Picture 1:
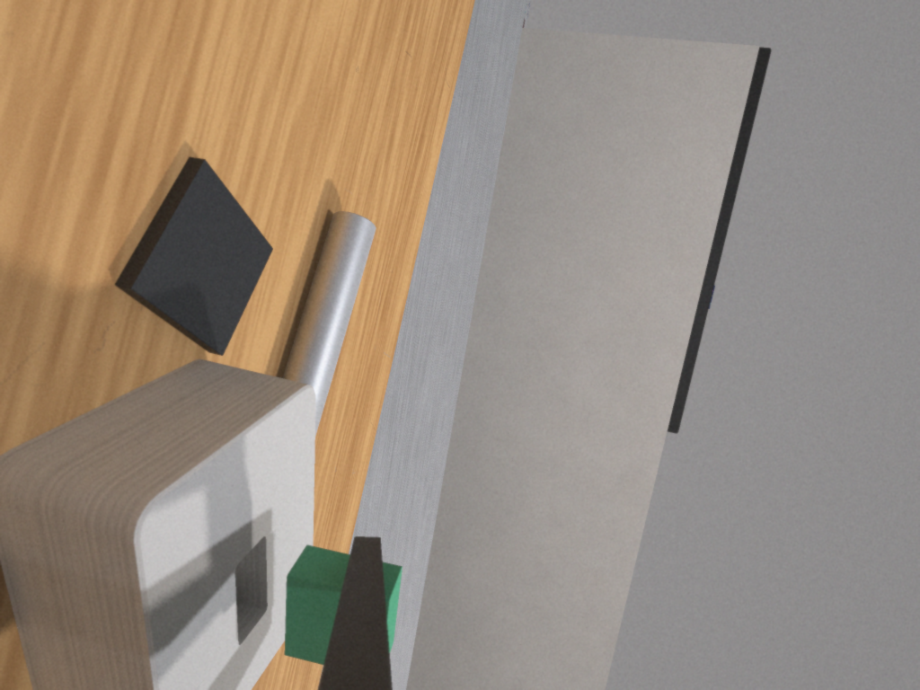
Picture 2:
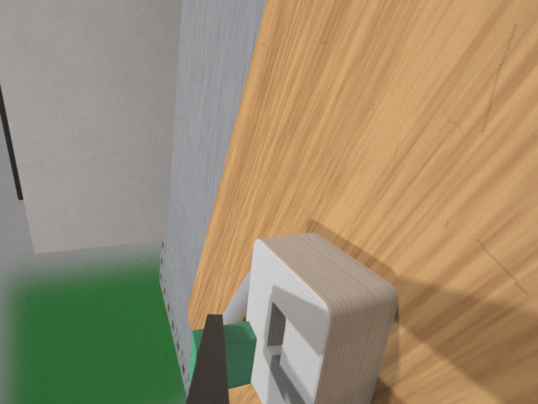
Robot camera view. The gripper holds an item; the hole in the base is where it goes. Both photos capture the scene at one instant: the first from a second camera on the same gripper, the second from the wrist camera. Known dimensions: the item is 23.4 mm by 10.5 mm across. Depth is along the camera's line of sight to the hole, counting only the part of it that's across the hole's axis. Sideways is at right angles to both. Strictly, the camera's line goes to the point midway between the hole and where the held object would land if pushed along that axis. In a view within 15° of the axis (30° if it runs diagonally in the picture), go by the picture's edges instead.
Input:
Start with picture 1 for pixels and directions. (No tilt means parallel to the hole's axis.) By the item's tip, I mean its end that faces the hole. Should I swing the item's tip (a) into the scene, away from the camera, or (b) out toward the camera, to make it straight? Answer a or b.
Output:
a
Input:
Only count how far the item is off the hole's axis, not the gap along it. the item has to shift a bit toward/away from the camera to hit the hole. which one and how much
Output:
away, 4 mm
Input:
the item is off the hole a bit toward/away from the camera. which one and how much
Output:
toward, 4 mm
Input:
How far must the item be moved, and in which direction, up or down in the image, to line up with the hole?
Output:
1 mm down
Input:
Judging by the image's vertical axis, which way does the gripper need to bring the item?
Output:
Down
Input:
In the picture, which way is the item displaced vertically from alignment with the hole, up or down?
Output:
Up
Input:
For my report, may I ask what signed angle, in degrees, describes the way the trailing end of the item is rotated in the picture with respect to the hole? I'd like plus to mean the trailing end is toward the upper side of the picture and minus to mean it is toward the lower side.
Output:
+4°
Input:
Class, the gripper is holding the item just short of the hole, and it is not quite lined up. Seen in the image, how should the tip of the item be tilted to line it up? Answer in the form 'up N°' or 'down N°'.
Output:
up 4°
